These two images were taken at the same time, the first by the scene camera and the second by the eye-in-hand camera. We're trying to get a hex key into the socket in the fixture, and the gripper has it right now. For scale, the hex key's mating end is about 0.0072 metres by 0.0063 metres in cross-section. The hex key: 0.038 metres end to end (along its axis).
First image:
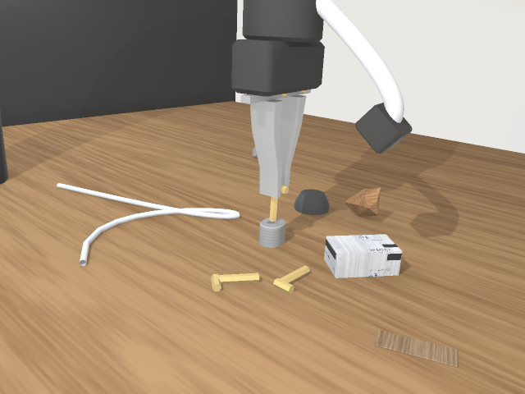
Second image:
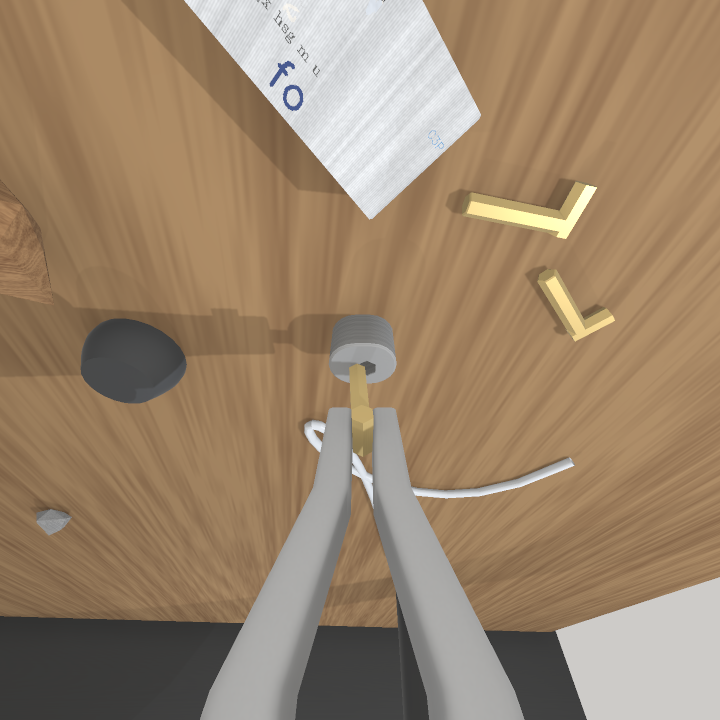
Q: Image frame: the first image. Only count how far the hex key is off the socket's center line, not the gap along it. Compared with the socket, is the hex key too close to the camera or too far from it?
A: Too far

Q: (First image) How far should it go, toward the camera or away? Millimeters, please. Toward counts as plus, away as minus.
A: +3 mm
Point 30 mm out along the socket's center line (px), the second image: (367, 430)
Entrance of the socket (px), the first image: (270, 222)

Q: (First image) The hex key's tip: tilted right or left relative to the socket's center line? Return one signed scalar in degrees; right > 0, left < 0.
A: -1
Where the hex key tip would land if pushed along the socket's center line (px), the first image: (272, 220)
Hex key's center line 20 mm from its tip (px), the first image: (274, 201)
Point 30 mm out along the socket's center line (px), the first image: (272, 192)

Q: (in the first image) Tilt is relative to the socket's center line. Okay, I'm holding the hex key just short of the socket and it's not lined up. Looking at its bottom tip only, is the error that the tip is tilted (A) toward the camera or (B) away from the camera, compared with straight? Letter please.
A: B

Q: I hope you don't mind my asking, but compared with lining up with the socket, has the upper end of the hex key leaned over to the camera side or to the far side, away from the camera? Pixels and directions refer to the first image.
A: Camera side
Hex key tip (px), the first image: (272, 220)
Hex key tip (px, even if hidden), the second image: (357, 369)
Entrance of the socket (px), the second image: (366, 368)
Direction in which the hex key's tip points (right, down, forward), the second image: [-0.06, -0.62, 0.78]
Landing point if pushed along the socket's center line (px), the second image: (357, 369)
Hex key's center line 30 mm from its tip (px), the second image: (361, 428)

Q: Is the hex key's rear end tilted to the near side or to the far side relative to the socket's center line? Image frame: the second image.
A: Near side

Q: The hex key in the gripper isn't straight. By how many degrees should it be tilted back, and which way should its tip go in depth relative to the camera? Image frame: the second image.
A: 3°, tip toward the camera

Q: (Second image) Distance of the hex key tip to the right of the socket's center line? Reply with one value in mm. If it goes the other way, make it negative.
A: -4
